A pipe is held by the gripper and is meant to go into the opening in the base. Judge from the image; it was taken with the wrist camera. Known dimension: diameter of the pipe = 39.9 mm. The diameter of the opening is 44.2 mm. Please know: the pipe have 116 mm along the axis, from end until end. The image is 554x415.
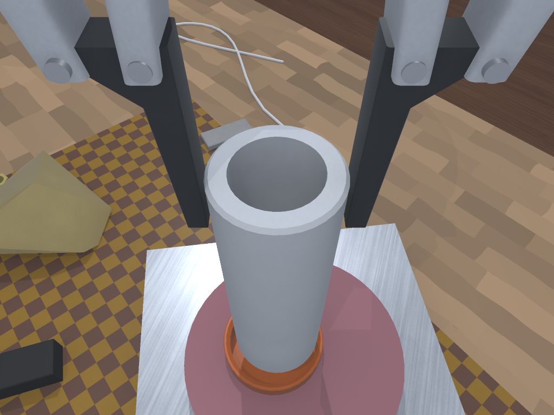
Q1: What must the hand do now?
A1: Move the pipe 1.8 mm left. Then guide it straight in.
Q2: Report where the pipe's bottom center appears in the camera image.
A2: [276, 330]
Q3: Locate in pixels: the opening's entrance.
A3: [273, 337]
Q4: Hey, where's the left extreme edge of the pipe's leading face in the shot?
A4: [236, 331]
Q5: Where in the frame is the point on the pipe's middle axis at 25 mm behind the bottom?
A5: [276, 309]
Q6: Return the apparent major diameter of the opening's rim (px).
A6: 87
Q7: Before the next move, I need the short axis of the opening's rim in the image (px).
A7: 85
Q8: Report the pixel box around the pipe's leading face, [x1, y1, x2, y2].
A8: [236, 293, 317, 372]
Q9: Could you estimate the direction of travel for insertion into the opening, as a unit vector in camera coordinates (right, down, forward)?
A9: [0.00, 0.61, 0.79]
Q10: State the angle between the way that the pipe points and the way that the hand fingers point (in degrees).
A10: 0
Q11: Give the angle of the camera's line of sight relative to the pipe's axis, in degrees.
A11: 21
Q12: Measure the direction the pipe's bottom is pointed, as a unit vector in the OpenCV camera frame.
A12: [0.00, 0.61, 0.79]
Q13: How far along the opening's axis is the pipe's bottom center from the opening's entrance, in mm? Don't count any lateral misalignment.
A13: 9.6 mm
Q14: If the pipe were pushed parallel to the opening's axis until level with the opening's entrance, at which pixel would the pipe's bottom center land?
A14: [276, 337]
